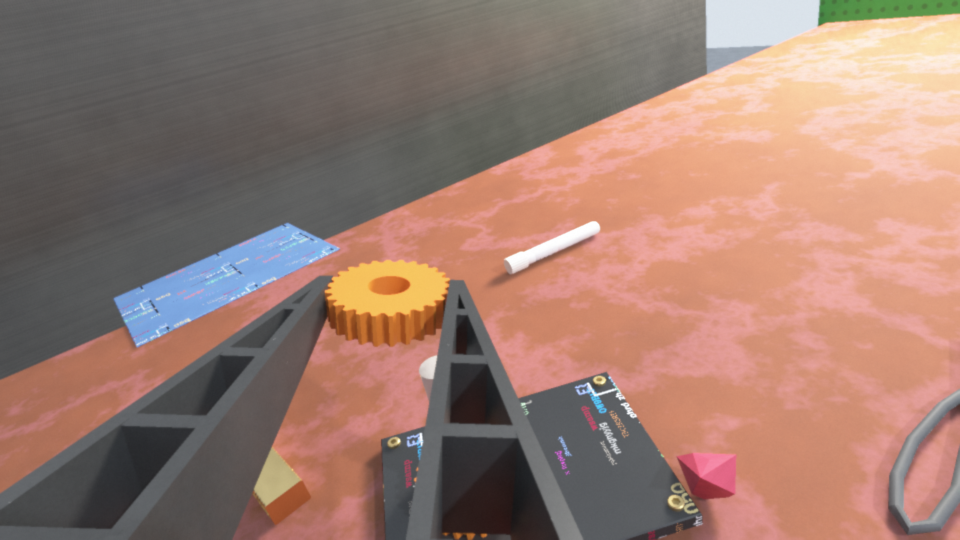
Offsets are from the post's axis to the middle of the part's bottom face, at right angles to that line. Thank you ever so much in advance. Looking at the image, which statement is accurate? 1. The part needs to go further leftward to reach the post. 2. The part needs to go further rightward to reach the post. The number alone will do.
2

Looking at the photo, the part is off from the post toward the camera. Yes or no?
No

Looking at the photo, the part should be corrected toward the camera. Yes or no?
Yes

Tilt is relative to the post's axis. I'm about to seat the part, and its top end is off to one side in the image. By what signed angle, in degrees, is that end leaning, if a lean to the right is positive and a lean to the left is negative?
14°
